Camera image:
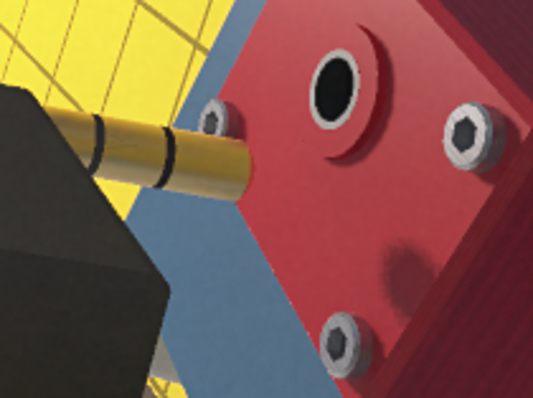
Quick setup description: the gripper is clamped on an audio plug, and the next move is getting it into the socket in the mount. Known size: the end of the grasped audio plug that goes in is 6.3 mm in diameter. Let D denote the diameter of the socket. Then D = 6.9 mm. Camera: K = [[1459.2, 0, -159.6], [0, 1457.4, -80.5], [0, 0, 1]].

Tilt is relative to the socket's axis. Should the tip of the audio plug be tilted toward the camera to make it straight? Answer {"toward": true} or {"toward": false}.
{"toward": false}

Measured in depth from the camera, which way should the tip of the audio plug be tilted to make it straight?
Away from the camera

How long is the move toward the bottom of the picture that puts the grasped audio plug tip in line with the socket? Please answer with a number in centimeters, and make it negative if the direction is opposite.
-1.03

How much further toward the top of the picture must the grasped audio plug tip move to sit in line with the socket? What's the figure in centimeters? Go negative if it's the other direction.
1.03

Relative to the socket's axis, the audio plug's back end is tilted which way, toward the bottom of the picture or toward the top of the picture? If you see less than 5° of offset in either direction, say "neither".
neither
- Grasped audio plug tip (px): [244, 172]
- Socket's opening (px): [334, 89]
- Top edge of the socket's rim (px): [339, 57]
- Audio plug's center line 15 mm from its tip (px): [107, 148]
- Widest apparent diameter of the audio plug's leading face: 43 px
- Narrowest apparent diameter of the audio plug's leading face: 19 px
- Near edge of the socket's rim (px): [353, 92]
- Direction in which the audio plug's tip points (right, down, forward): [0.97, 0.19, 0.15]
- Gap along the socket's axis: 0.85 cm
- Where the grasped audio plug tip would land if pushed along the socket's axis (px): [315, 186]
